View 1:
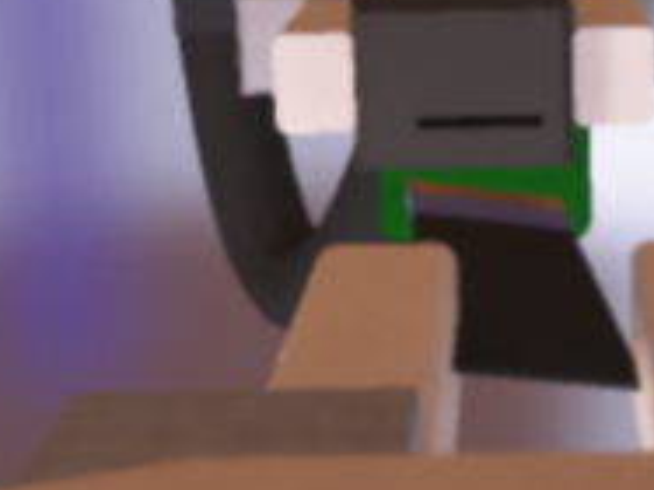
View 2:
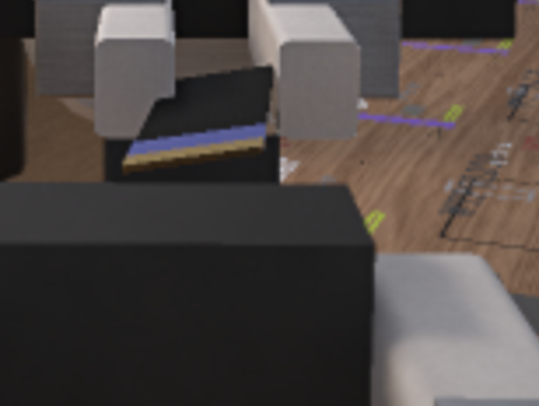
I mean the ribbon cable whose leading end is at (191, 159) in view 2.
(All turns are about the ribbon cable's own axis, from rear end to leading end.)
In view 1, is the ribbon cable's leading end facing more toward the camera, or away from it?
away
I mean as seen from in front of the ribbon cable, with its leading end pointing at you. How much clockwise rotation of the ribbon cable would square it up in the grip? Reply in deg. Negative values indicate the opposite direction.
10.7
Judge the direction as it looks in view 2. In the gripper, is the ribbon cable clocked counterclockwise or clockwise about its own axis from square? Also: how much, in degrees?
counterclockwise, 10.7°
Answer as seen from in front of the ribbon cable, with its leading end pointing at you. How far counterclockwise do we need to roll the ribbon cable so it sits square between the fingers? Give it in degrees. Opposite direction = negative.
-10.7
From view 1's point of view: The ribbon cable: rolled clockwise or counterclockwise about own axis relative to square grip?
clockwise
